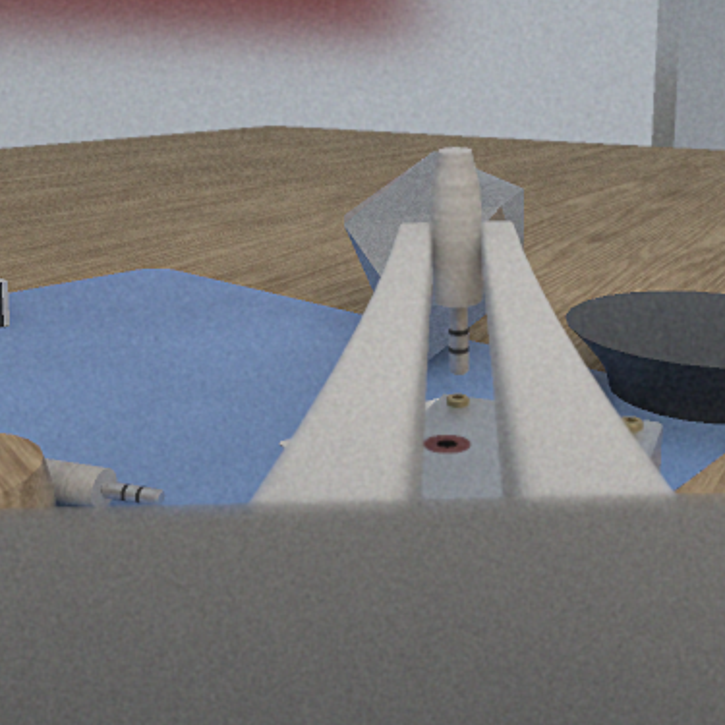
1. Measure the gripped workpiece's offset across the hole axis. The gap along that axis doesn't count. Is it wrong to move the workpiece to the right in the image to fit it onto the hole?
Yes
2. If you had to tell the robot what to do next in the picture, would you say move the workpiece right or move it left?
I'd say move it left.
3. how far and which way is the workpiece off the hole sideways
2 mm right
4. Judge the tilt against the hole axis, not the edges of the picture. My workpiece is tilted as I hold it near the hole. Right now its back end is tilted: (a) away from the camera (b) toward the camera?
b
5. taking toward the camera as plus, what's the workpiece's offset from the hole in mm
+3 mm
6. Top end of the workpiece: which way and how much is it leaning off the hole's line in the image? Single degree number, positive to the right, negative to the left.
-2°
